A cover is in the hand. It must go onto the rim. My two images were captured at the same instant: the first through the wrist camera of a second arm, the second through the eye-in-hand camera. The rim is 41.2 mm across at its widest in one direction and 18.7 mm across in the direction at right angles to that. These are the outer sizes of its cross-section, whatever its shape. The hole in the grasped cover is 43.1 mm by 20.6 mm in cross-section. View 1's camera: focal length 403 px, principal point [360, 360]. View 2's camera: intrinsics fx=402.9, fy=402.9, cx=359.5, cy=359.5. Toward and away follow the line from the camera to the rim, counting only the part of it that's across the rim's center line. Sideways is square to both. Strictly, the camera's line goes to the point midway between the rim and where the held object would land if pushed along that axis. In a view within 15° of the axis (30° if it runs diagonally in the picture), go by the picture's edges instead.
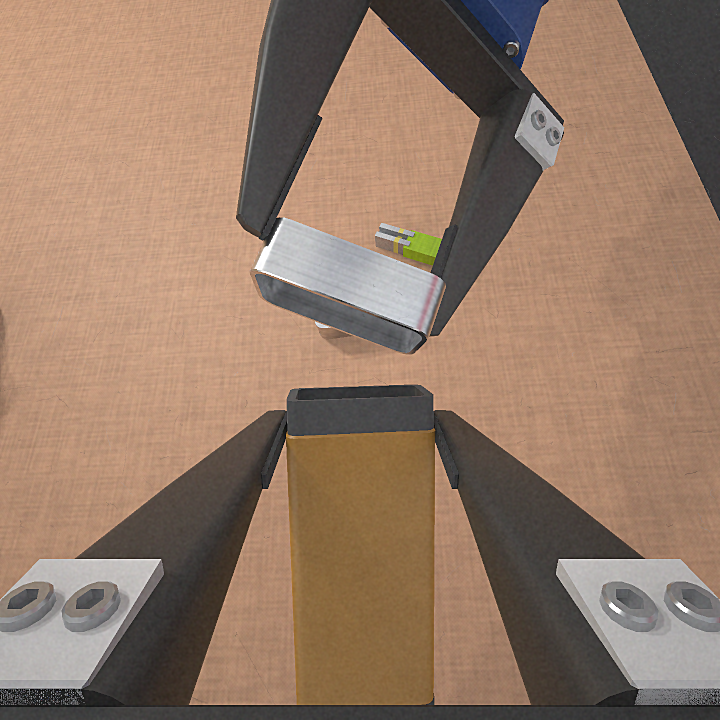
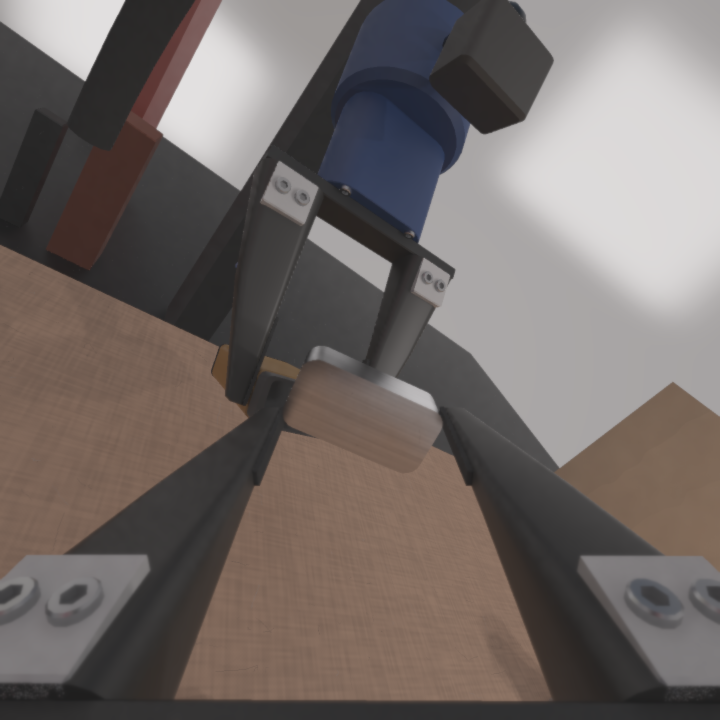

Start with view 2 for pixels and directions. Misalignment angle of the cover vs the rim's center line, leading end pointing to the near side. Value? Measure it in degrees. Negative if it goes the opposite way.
-19

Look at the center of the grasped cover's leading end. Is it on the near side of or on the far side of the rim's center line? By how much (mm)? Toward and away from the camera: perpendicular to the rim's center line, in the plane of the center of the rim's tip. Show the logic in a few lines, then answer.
View 2: leading end at [362, 399], rim at [311, 411]
View 1: leading end at [337, 316], rim at [358, 392]
Let g be the gap along the axis, d the offset away from view 2's camera, and s the offset downward in view 2
s ≈ -13.0 mm
In view 2 it looks 11.6 mm out along the axis: 0.44 g + 0.89 d + 0.09 s = 11.6
In view 1 it looks 19.5 mm out along the axis: 0.98 g + 0.03 d + 0.2 s = 19.5
Solving: g = 22.5 mm, d = 3.2 mm
=> 3.2 mm to the far side

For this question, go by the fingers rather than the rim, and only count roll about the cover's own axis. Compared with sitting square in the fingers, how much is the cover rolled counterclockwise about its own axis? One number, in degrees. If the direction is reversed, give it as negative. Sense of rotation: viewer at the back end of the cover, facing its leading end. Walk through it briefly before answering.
Across its leading end, its midline runs from [299, 371] to [423, 426]
Square in the fingers, that would run from [294, 399] to [431, 399]
So it's rolled about 26° clockwise
=> -26

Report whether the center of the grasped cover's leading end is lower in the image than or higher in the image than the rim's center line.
Higher

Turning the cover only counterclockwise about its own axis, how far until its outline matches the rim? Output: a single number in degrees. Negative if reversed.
3

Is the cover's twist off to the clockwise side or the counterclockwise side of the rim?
clockwise

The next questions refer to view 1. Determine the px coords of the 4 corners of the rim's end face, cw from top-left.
[290, 388], [420, 384], [435, 396], [285, 401]

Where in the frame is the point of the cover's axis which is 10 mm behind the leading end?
[350, 283]

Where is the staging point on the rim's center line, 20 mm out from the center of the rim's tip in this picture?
[357, 324]

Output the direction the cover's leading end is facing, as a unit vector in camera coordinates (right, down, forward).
[-0.34, 0.91, -0.23]

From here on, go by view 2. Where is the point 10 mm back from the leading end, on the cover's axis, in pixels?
[362, 412]

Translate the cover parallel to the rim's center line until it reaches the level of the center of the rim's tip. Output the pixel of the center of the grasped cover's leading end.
[335, 386]

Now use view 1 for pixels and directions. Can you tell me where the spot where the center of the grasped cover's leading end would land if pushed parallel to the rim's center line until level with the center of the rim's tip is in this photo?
[339, 401]
